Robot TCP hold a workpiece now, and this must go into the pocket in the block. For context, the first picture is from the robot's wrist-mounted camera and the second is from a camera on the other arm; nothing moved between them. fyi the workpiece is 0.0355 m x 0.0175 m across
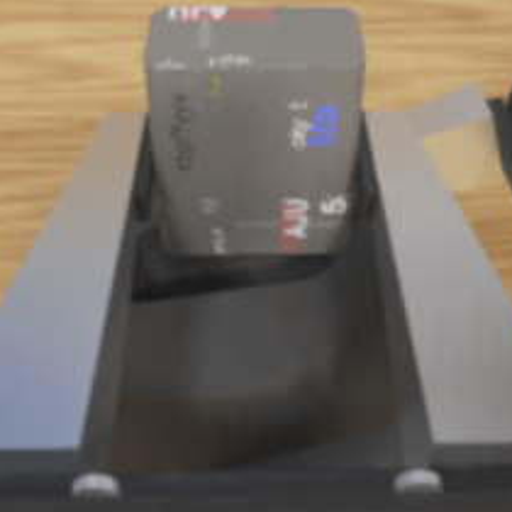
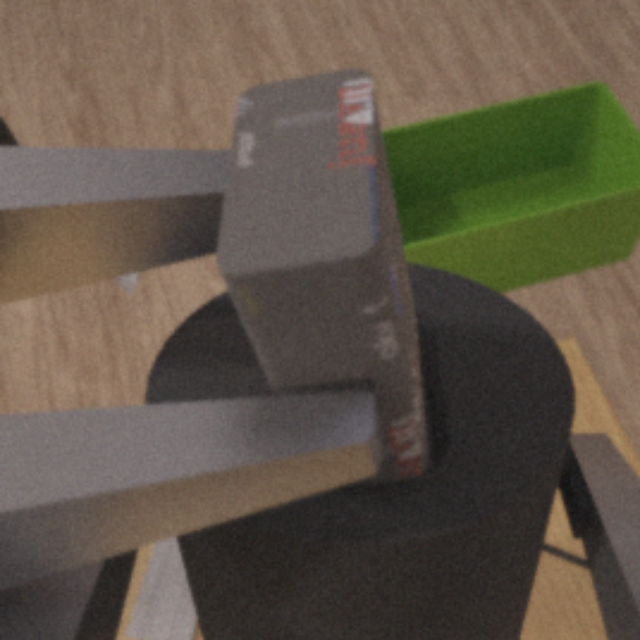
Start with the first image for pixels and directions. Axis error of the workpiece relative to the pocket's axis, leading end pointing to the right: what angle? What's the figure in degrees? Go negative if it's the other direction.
-8

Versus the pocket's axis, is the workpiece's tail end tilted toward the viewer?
Yes

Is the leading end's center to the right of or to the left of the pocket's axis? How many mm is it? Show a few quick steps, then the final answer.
Leading end at [255, 219], pocket at [224, 245]
Gap along the axis ≈ 4.7 mm
Pushed straight in, it lands at [260, 238]
Its miss has a component of 36.3 px to the right
Scale that way ≈ 5.01 px/mm
Offset = 36.3 / 5.01 = 7.2 mm
=> 7.2 mm right
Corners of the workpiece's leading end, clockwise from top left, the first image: [169, 188], [341, 187], [349, 253], [161, 255]
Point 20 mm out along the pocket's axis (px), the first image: [203, 162]
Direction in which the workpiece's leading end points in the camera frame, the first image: [-0.01, 0.80, 0.60]
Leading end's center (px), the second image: [366, 387]
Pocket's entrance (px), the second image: [363, 380]
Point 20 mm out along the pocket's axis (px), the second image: [362, 282]
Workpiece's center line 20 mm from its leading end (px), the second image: [341, 301]
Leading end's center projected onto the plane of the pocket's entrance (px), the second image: [366, 409]
